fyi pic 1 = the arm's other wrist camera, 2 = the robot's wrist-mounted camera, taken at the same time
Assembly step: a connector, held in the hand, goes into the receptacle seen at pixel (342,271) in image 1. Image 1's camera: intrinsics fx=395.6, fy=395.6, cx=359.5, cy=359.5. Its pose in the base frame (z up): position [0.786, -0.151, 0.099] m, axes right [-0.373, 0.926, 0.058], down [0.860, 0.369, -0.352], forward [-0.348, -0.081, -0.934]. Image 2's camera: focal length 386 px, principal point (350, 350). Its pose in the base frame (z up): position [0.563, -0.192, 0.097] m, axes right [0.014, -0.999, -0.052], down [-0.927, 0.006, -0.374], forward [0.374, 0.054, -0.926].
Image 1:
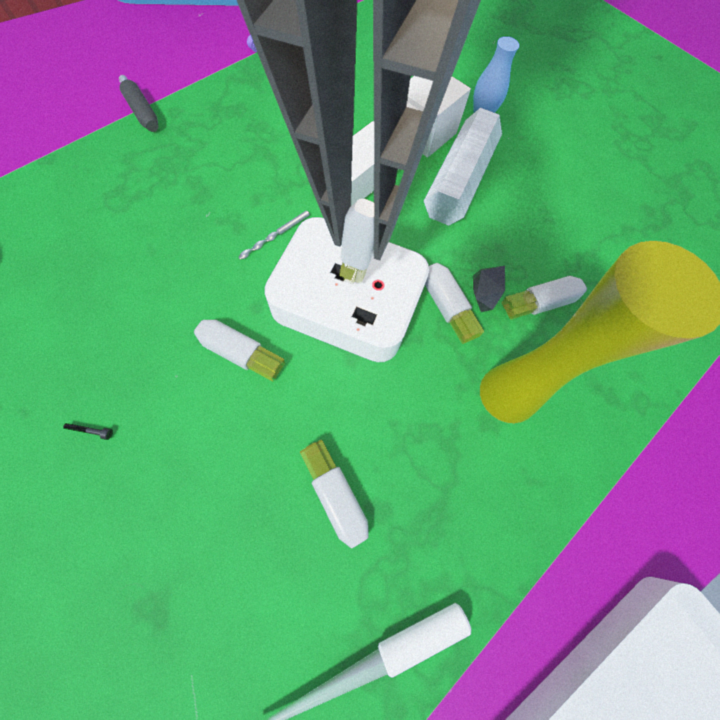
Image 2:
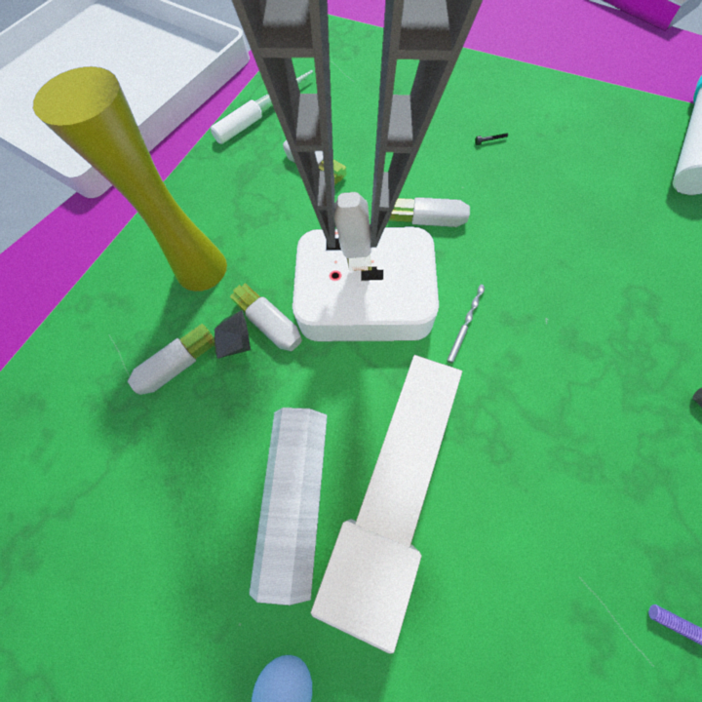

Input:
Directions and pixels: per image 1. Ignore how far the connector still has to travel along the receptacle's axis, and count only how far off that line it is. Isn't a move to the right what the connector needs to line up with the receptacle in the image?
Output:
No
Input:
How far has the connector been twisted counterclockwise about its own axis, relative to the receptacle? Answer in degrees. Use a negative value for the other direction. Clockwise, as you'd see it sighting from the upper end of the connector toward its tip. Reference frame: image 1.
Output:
0
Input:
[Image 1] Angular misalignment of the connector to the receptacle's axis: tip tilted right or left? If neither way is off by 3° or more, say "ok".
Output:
left
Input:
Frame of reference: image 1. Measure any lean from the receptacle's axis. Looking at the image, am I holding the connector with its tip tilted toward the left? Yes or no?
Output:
Yes
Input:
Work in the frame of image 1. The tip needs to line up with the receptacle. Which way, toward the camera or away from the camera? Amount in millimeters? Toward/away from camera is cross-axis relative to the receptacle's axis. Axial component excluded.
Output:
4.9 mm away
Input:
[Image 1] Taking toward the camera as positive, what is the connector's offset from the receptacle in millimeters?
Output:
4.9 mm
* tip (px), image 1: (352, 275)
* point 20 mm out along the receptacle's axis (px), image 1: (343, 248)
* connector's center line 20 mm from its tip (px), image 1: (357, 251)
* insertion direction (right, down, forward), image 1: [-0.06, 0.35, 0.93]
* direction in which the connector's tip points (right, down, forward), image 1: [-0.13, 0.35, 0.93]
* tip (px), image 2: (360, 265)
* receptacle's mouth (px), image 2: (372, 275)
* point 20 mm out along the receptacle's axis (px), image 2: (372, 252)
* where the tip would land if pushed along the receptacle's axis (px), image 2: (360, 270)
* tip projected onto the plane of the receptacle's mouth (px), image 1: (352, 280)
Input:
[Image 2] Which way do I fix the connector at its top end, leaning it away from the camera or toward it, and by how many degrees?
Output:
Away from the camera, 2°
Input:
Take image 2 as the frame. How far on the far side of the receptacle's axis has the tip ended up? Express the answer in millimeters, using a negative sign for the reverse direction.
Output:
3.0
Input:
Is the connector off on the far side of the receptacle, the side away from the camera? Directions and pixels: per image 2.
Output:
Yes
